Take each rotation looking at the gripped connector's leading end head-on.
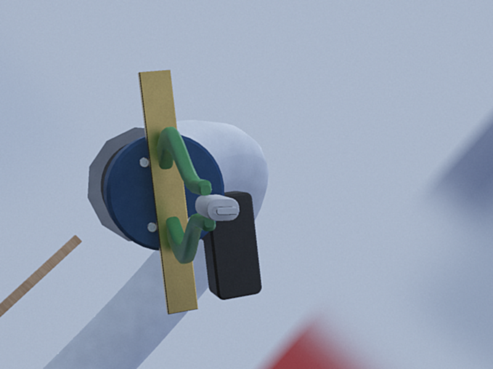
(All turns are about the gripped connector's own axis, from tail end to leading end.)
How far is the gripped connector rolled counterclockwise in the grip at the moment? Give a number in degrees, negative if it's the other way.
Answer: -6
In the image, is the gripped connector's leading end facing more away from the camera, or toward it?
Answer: toward
